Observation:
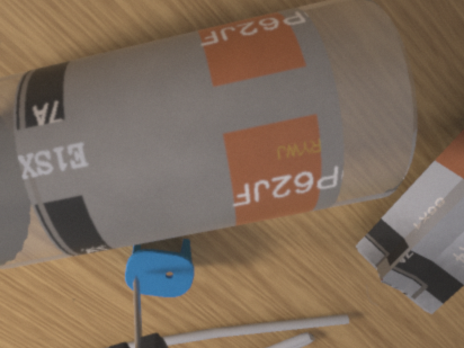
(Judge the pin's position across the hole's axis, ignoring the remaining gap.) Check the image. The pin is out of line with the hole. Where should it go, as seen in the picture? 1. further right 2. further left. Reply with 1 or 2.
1
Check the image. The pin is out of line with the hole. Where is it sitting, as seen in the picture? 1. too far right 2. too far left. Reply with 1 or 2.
2
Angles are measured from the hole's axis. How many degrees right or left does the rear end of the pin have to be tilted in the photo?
5° left.
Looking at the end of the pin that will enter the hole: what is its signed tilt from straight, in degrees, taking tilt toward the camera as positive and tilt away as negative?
5°
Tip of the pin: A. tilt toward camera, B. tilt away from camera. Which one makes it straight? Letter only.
B
